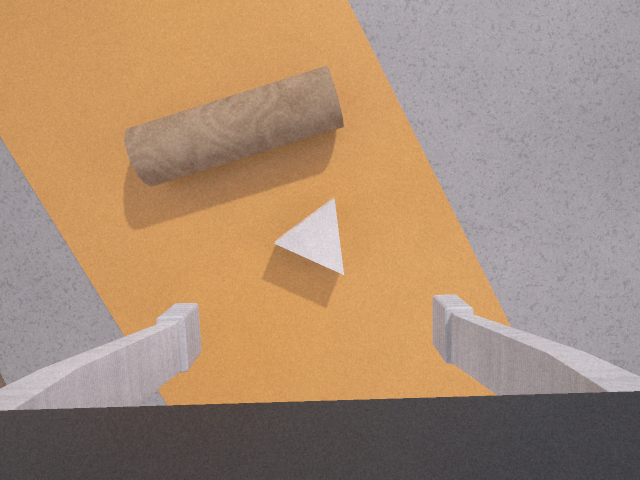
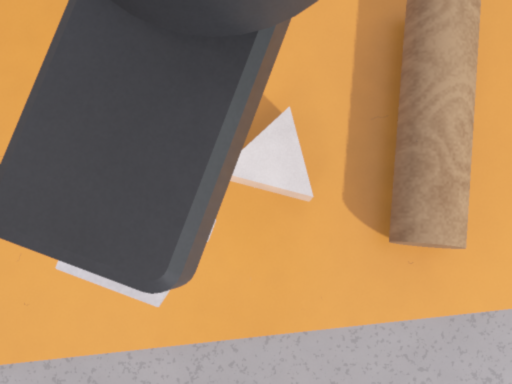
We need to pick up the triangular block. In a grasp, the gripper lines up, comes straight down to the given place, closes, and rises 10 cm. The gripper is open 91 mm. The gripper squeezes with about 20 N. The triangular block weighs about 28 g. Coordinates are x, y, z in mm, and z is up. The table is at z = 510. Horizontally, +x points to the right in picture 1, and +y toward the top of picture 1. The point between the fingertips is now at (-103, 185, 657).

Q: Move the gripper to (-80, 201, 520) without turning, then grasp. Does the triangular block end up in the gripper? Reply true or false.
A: false

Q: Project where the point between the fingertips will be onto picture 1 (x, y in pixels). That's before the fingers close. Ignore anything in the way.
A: (351, 239)

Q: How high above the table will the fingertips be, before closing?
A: 10 mm
